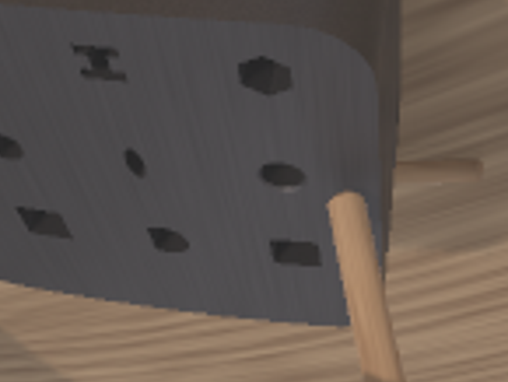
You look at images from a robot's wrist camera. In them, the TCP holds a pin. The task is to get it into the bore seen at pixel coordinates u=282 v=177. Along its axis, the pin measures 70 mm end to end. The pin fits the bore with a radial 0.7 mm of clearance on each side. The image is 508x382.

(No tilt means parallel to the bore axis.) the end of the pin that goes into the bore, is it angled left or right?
left
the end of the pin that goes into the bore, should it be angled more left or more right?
right
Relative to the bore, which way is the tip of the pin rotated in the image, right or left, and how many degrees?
Left, 16 degrees
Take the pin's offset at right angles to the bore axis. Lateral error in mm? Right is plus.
10.1 mm
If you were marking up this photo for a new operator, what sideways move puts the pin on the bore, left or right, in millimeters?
Left, 10.1 mm
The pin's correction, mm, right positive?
-10.1 mm
